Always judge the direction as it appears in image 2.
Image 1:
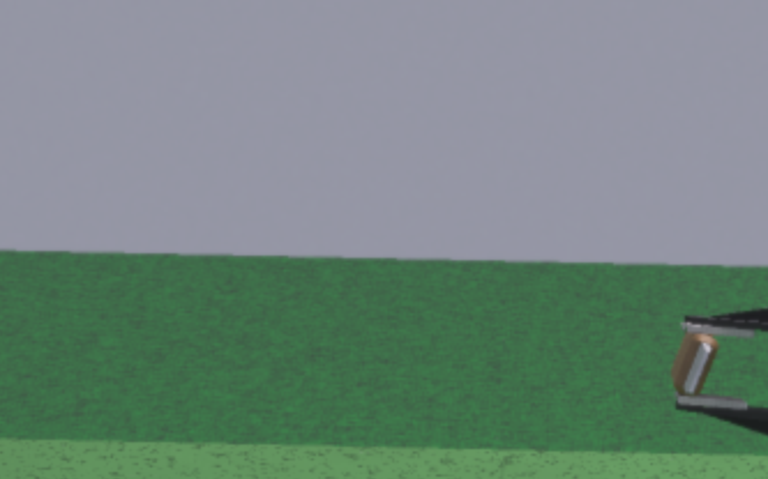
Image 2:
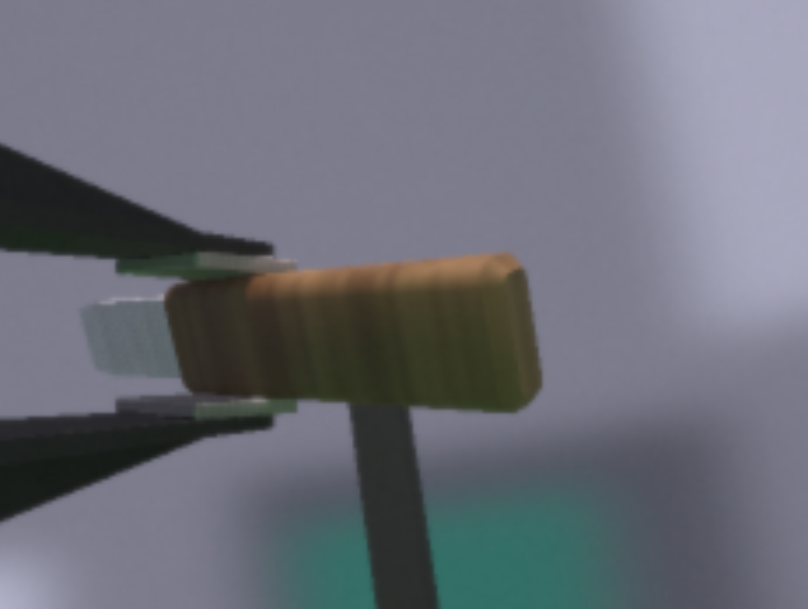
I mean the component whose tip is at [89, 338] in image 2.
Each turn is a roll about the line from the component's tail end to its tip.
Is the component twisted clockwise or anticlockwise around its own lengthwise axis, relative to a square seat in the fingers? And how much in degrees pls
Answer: anticlockwise, 16 deg
